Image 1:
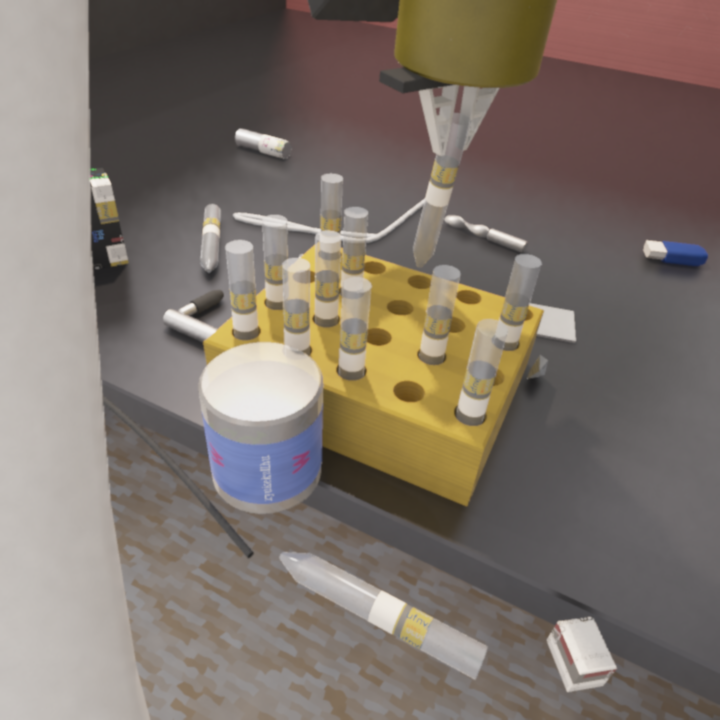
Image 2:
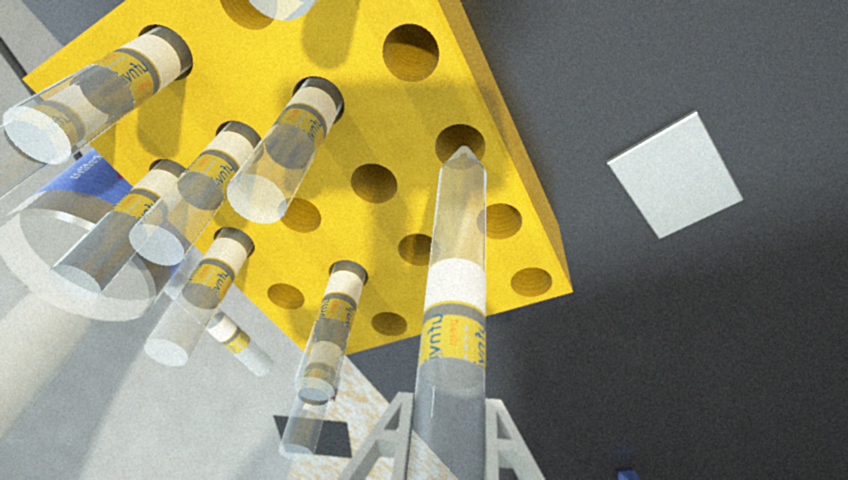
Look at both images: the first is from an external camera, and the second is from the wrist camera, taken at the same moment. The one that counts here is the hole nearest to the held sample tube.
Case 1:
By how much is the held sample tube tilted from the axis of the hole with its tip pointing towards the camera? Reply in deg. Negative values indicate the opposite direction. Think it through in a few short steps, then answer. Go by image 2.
Tip at [464, 150]
50 mm back along its center line: [457, 259]
If it were straight, that would be at [460, 241]
The difference has a component of 20.0 px farther from the camera
At about 2.78 px/mm, that's 20.0 / 2.78 = 7.2 mm
Its tail end leans asin(7.2 / 50) = 8° that way, so its tip points closer to the camera
=> 8

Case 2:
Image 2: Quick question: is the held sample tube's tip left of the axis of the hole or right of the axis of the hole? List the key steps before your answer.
Tip at [464, 150], hole at [460, 147]
Gap along the axis ≈ 10.8 mm
Pushed straight in, it lands at [464, 136]
Its miss has a component of 4.2 px right
Scale that way ≈ 2.71 px/mm
Offset = 4.2 / 2.71 = 1.5 mm
=> Right

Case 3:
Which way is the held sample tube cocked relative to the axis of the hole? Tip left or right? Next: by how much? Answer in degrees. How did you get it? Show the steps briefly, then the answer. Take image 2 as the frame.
Tip at [464, 150]
50 mm back along its center line: [457, 259]
If it were straight, that would be at [460, 241]
The difference has a component of 1.5 px left
At about 3.67 px/mm, that's 1.5 / 3.67 = 0.4 mm
Its tail end leans asin(0.4 / 50) = 0° that way
=> 0°

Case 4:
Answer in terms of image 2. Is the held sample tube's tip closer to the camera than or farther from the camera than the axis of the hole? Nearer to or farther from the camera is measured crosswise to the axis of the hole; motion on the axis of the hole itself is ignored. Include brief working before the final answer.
Image 2: tip at [464, 150], hole at [460, 147]
Image 1: tip at [419, 266], hole at [420, 282]
Let g be the gap along the axis, d the offset away from image 2's camera, and s the offset to the right in image 2
s ≈ 1.6 mm
In image 2 it looks 0.9 mm out along the axis: 0.47 g + 0.88 d - 0.01 s = 0.9
In image 1 it looks 11.5 mm out along the axis: 0.85 g - 0.38 d + 0.38 s = 11.5
Solving: g = 10.7 mm, d = -4.7 mm
=> Closer

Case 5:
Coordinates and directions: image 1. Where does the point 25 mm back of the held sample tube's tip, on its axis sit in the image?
[426, 238]

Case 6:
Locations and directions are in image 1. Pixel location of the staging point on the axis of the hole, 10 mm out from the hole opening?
[421, 270]

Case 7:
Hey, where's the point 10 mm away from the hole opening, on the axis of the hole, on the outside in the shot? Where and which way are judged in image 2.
[459, 161]

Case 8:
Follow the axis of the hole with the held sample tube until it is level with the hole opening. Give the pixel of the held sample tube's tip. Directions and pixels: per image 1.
[417, 278]

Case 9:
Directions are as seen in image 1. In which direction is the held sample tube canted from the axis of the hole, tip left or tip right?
Left

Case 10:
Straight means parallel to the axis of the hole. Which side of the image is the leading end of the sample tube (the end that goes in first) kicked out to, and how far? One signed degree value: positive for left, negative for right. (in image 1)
6°
